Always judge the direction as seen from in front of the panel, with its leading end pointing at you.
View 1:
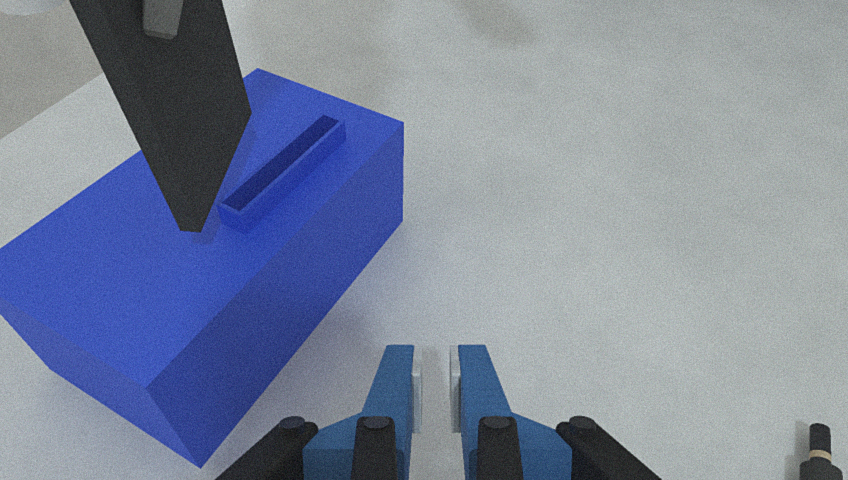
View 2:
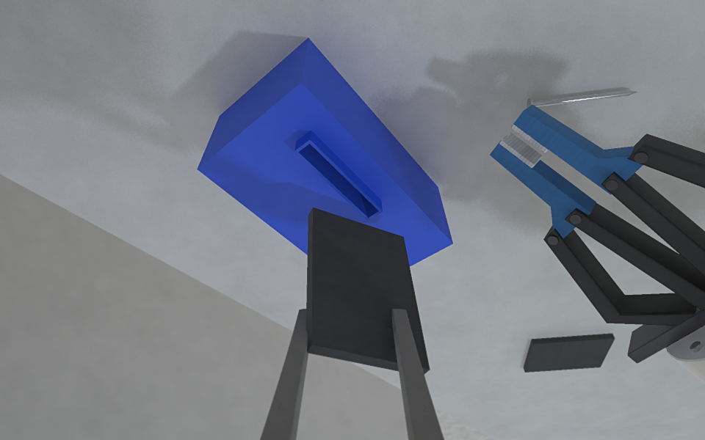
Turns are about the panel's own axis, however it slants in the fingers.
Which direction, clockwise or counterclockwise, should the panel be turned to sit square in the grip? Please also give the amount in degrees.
clockwise, 27°
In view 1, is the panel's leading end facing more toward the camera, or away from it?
away
